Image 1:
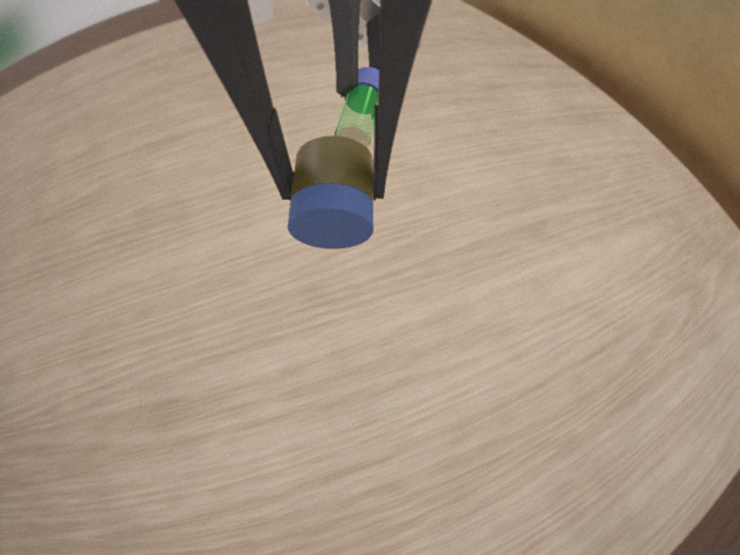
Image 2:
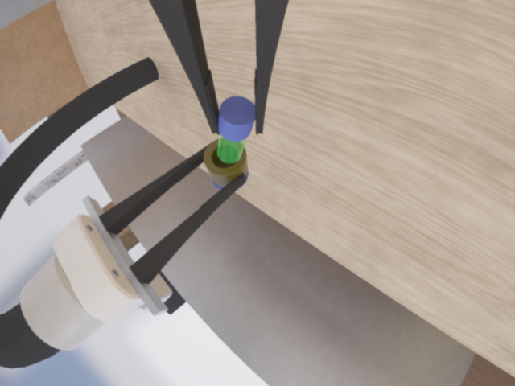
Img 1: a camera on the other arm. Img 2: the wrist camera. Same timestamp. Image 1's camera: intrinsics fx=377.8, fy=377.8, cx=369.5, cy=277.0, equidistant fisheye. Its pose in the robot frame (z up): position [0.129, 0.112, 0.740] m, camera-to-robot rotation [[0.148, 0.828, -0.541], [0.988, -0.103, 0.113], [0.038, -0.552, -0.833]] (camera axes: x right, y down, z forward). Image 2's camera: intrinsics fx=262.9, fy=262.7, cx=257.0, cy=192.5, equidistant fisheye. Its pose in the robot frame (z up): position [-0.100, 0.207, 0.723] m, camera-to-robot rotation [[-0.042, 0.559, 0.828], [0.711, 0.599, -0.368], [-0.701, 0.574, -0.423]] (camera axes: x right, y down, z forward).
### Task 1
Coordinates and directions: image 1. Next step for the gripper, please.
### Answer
Tilt the grasped vial's tail end 8.7° left and 7.8° closer to the camera, pivoting on its tip. Move the grasped vial 5.9 mm left. Then push it straight in.
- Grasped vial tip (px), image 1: (352, 139)
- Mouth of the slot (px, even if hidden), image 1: (334, 160)
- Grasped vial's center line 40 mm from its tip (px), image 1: (367, 85)
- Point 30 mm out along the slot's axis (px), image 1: (338, 104)
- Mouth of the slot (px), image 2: (224, 155)
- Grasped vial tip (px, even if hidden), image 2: (229, 153)
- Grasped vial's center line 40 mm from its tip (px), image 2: (237, 113)
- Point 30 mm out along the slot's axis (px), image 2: (217, 129)
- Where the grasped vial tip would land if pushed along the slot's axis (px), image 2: (231, 161)
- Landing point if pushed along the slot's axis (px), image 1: (351, 160)
